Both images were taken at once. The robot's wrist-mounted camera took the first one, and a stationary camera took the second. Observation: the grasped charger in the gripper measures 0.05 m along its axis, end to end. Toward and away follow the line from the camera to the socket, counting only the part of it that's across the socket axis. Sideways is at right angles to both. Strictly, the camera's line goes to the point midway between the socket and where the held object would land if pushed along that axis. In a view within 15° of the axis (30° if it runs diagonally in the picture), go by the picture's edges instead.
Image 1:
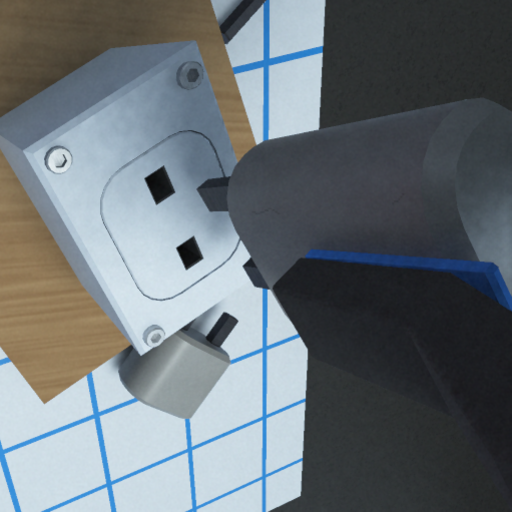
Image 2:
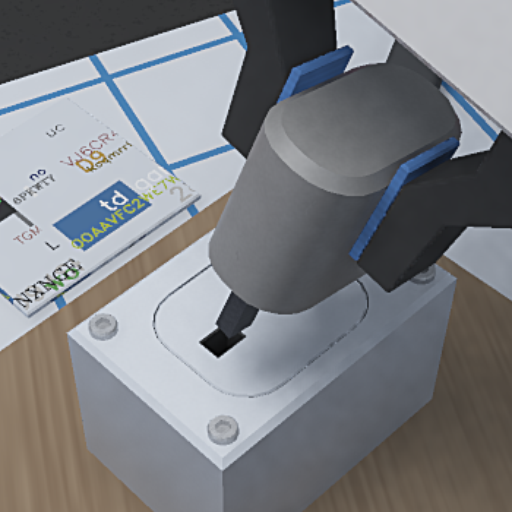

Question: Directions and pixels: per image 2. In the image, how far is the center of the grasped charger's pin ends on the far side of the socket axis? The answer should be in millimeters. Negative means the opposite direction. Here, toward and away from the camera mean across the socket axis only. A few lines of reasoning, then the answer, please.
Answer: Image 2: leading end at [270, 303], socket at [261, 310]
Image 1: leading end at [230, 233], socket at [175, 220]
Let g be the gap along the axis, d the offset away from image 2's camera, and s the offset to the right in image 2
s ≈ 1.8 mm
In image 2 it looks 1.4 mm out along the axis: 0.64 g + 0.77 d = 1.4
In image 1 it looks 11.9 mm out along the axis: 0.63 g - 0.75 d - 0.18 s = 11.9
Solving: g = 10.8 mm, d = -7.2 mm
Answer: -7.2
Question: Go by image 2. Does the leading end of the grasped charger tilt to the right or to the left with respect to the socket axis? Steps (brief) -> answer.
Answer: Leading end at [270, 303]
30 mm back along its center line: [327, 198]
If it were straight, that would be at [273, 194]
The difference has a component of 53.7 px to the right
At about 5.67 px/mm, that's 53.7 / 5.67 = 9.5 mm
Its back end leans asin(9.5 / 30) = 18° that way, so its leading end points to the left
Answer: Left
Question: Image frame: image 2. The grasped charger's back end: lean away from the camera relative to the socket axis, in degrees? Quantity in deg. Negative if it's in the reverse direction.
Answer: 2
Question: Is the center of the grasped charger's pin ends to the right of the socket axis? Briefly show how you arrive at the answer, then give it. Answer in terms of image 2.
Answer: Leading end at [270, 303], socket at [261, 310]
Gap along the axis ≈ 10.8 mm
Pushed straight in, it lands at [269, 337]
Its miss has a component of 9.0 px to the right
Scale that way ≈ 4.9 px/mm
Offset = 9.0 / 4.9 = 1.8 mm
Answer: Yes
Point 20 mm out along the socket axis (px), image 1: [230, 251]
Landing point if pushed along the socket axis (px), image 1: [200, 219]
